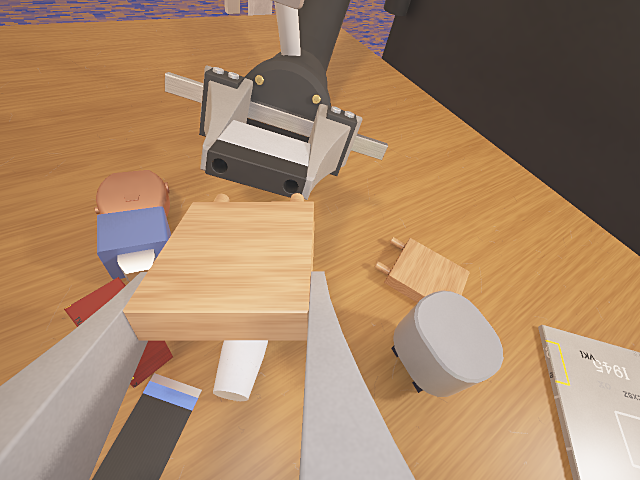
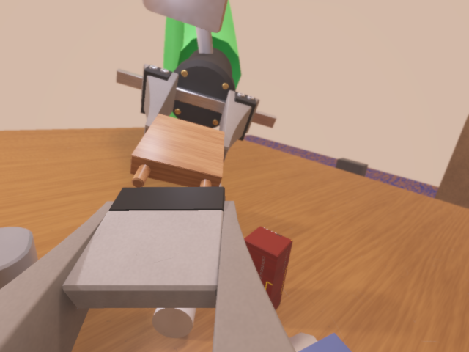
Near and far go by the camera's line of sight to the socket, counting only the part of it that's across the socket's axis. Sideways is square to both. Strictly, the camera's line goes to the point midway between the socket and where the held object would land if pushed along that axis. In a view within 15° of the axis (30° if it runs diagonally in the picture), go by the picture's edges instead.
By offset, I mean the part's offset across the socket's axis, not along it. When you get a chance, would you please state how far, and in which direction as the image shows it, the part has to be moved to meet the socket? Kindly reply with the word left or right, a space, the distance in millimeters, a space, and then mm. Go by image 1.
left 4.5 mm
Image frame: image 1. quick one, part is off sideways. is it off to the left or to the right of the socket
to the right
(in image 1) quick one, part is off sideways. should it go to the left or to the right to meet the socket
to the left
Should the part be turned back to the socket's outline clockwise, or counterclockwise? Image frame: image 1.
clockwise
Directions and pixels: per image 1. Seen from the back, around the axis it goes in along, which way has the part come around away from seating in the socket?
Counterclockwise
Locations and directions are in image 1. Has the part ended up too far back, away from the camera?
Yes
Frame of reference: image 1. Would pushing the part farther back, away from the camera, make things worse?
Yes
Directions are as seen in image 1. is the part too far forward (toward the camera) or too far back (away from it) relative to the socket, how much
too far back, 3.5 mm
